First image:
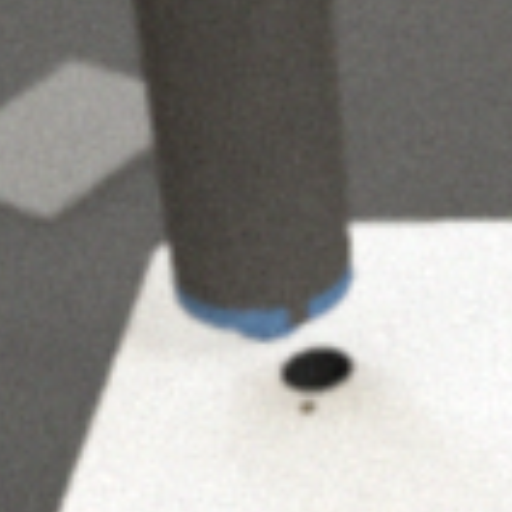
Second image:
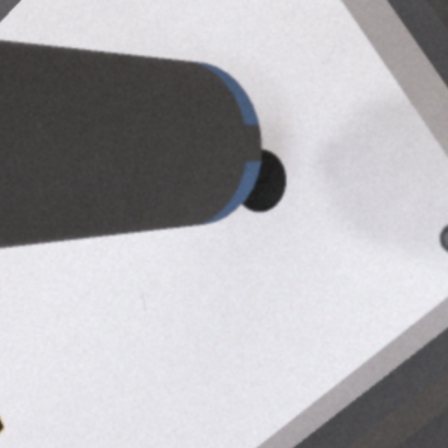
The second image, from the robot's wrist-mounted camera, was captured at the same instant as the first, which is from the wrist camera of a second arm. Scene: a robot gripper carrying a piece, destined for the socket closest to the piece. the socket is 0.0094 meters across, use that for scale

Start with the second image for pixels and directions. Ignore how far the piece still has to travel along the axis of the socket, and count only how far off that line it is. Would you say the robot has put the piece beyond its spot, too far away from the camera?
No
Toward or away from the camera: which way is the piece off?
Toward the camera
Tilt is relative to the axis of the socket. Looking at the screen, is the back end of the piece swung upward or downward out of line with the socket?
downward
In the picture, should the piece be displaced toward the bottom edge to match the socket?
Yes
